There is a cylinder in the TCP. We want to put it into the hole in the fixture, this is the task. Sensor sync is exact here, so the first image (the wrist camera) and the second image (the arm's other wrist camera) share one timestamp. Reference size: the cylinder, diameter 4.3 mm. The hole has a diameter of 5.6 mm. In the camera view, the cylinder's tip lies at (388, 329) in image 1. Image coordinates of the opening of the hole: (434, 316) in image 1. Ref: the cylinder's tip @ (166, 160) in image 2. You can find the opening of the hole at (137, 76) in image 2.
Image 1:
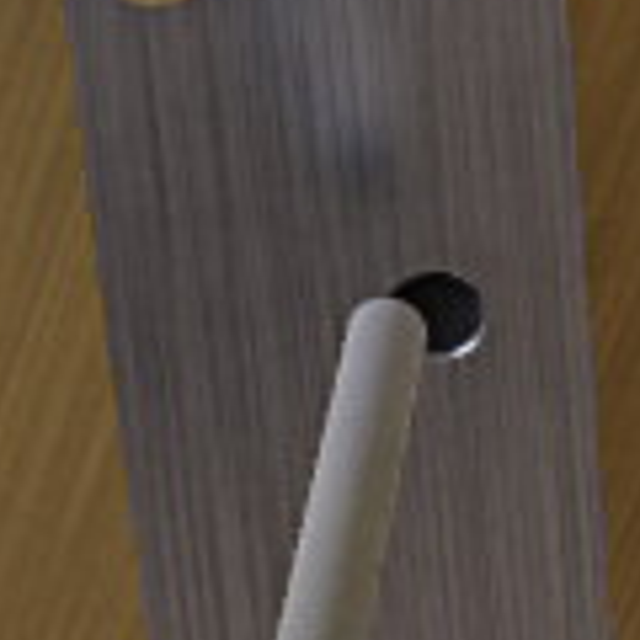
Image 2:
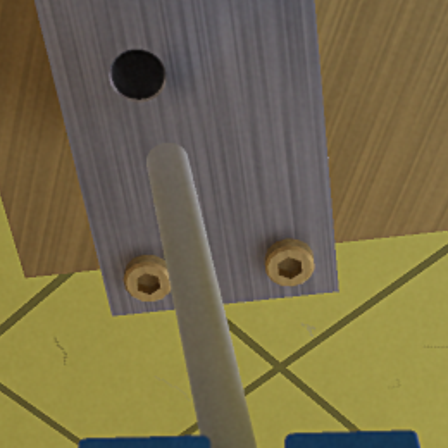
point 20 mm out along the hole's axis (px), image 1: (448, 521)
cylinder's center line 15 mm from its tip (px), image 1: (355, 485)
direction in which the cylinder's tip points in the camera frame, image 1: [0.14, -0.40, 0.91]
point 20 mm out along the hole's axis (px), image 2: (129, 182)
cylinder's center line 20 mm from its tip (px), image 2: (192, 276)
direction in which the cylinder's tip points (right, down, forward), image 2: [-0.15, -0.72, 0.67]
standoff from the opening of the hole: 8.7 mm
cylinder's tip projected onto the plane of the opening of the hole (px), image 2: (169, 116)
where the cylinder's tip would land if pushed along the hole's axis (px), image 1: (384, 245)
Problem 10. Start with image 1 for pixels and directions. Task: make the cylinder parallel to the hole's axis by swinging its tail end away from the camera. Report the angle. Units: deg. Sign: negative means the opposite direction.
1
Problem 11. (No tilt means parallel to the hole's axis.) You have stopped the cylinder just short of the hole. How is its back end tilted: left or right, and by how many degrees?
Left, 8°
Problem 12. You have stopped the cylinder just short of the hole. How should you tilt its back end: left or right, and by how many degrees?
Right, 8°
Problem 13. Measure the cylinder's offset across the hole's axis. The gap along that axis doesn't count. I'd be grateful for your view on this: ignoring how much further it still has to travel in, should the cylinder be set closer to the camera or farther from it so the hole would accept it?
farther
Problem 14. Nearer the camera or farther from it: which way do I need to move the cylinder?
Farther from it.
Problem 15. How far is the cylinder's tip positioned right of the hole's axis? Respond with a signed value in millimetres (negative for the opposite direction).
-2.6
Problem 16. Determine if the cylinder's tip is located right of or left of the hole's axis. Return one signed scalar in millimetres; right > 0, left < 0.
-2.6
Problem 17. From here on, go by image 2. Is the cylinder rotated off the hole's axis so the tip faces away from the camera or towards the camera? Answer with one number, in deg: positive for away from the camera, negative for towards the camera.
1
